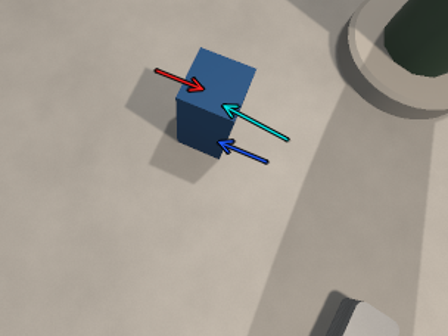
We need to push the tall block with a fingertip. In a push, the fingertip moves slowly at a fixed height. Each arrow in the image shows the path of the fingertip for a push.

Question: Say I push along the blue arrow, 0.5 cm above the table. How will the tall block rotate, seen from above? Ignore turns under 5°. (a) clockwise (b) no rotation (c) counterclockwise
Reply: a
